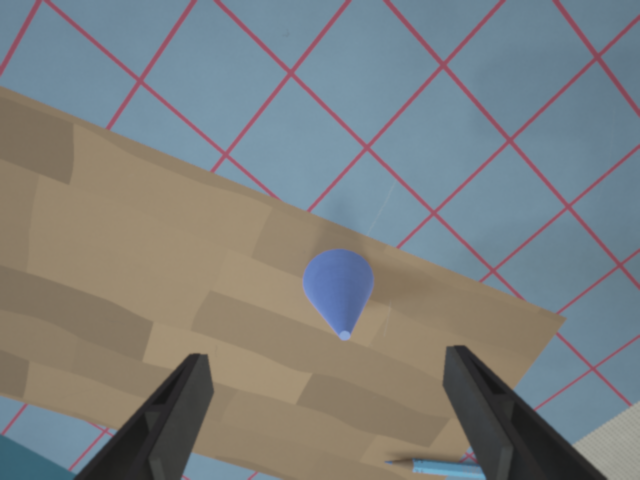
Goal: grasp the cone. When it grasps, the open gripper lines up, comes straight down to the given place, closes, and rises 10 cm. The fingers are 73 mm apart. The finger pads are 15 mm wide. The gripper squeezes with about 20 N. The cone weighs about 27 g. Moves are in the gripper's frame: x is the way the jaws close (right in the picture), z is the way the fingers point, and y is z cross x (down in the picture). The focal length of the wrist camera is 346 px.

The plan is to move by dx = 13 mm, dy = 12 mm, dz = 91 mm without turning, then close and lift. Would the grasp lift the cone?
Yes

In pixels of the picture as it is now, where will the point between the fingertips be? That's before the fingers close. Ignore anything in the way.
[347, 276]

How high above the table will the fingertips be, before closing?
11 mm

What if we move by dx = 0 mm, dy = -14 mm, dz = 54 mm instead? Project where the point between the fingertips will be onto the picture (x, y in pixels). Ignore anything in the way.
[323, 261]

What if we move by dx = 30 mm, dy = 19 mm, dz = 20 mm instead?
[405, 371]

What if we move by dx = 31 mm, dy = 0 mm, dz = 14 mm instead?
[415, 339]
